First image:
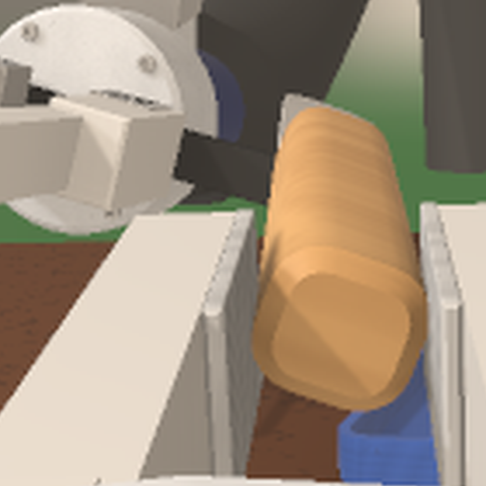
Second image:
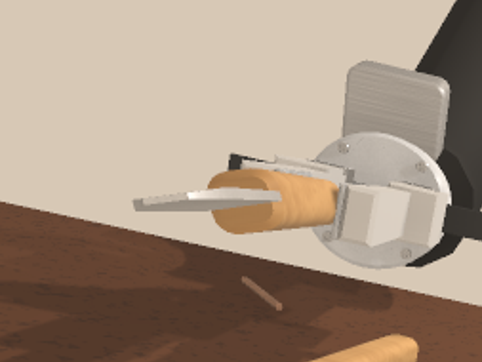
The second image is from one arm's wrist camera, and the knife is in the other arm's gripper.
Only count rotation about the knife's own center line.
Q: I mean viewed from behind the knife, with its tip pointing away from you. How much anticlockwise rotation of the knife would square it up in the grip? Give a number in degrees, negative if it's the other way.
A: 22
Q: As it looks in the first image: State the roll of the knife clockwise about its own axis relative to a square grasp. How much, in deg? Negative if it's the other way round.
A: 22
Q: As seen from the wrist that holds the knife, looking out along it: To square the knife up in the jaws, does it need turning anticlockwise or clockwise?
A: anticlockwise
